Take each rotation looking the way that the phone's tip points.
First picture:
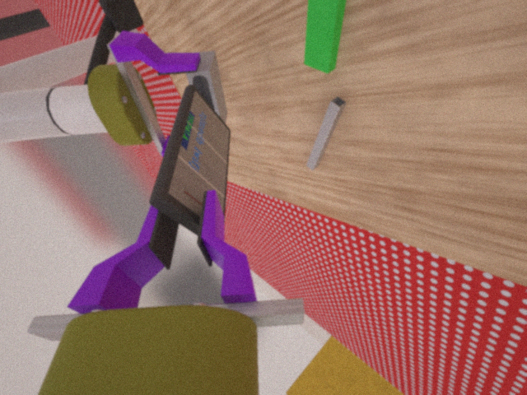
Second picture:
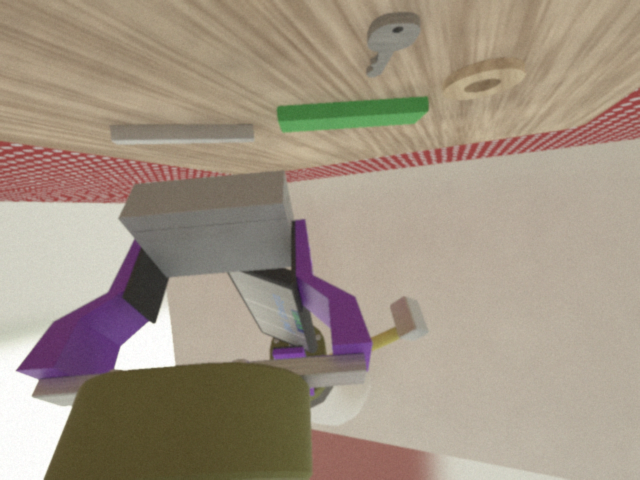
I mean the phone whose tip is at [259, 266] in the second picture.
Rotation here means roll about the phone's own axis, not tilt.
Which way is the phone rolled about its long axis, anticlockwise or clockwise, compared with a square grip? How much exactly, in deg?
26.2° anticlockwise

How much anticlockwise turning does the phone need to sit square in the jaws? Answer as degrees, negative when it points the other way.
-26.2
